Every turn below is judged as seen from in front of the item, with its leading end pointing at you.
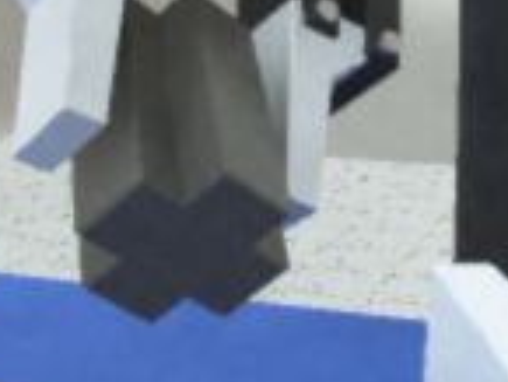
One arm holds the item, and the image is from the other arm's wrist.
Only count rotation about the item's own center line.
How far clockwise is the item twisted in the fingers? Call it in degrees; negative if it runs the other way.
11.9
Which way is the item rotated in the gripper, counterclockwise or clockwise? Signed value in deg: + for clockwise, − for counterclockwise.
11.9
